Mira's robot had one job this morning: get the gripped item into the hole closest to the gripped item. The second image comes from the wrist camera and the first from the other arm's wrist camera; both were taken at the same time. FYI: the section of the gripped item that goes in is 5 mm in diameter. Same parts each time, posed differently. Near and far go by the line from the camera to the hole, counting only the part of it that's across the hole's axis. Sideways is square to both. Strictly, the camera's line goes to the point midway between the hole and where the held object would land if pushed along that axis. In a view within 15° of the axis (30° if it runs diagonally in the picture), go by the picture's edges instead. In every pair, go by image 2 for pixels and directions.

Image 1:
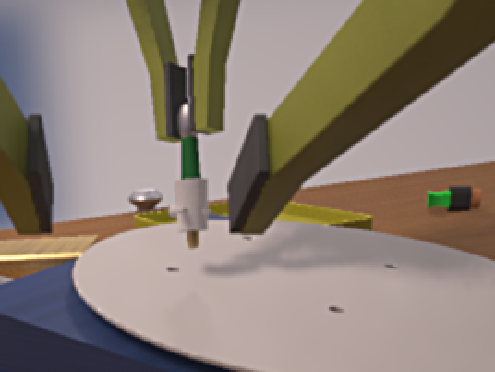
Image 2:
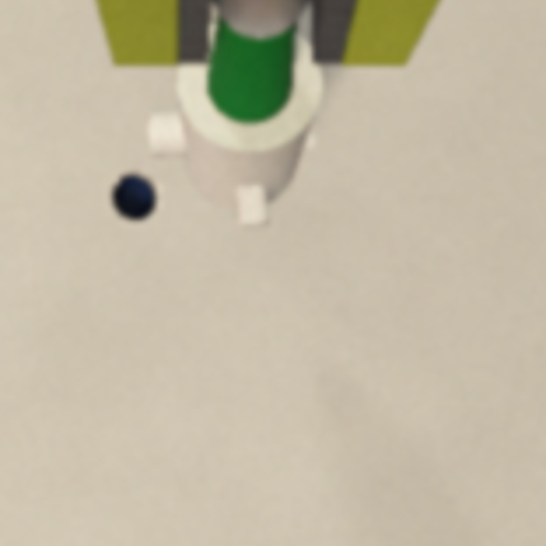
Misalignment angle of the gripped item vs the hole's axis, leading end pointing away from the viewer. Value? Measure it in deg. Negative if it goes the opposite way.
+10
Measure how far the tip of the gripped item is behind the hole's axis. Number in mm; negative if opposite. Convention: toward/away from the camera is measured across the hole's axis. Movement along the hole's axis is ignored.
+7.8
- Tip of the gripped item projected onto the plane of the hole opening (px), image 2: (208, 192)
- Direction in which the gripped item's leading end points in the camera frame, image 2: [0.00, 0.20, 0.98]

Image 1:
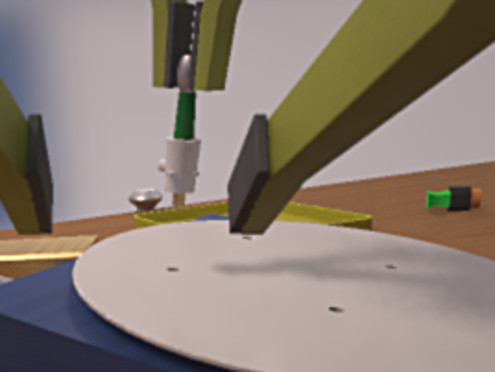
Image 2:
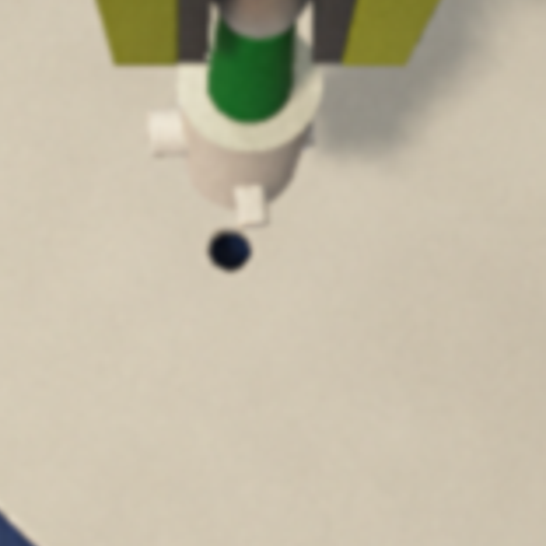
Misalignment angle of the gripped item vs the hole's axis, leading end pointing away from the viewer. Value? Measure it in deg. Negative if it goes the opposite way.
0
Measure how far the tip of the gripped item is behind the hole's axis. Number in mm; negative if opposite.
0.0
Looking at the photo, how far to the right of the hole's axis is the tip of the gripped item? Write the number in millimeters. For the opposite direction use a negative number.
0.0
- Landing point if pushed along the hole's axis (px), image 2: (230, 249)
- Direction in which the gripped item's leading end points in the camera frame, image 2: [0.00, 0.20, 0.98]

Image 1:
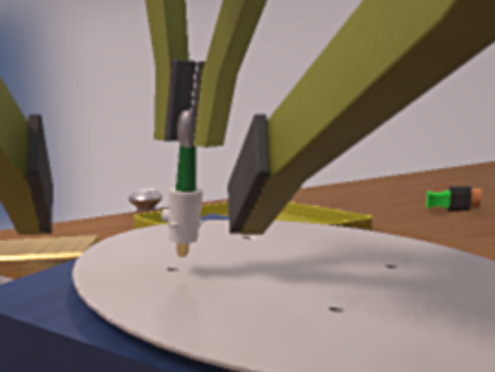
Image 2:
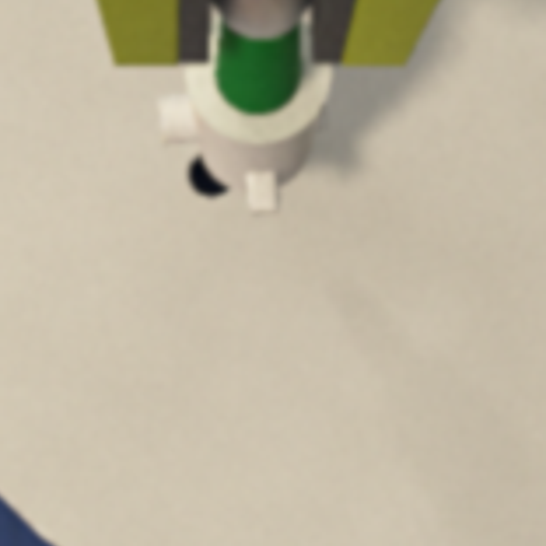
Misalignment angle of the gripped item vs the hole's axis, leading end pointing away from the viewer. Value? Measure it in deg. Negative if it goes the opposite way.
+2
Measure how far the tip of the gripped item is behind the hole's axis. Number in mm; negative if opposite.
-0.3
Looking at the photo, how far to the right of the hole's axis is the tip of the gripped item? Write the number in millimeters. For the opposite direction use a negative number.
+4.4
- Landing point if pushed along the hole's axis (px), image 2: (252, 178)
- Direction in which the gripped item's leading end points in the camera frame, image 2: [0.04, 0.15, 0.99]

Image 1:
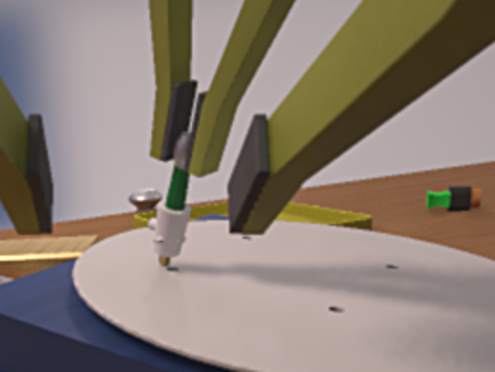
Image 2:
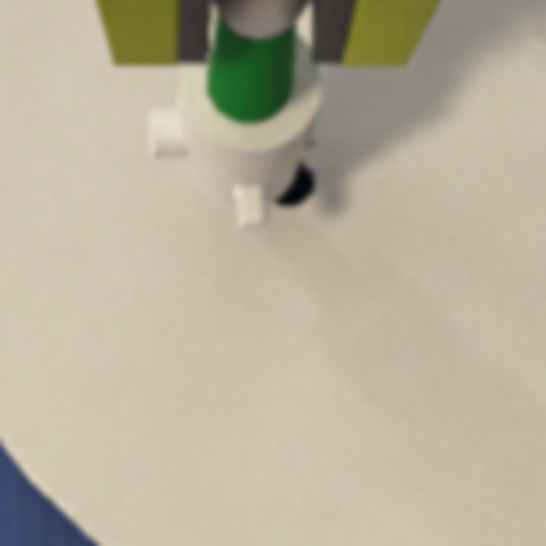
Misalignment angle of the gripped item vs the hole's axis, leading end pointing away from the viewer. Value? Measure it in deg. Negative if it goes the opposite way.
+10
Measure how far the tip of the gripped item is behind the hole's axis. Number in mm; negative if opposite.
+2.2
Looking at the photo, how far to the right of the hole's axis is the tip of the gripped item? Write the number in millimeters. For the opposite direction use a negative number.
-4.9
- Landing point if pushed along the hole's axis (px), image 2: (239, 181)
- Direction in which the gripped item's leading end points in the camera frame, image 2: [0.00, 0.20, 0.98]
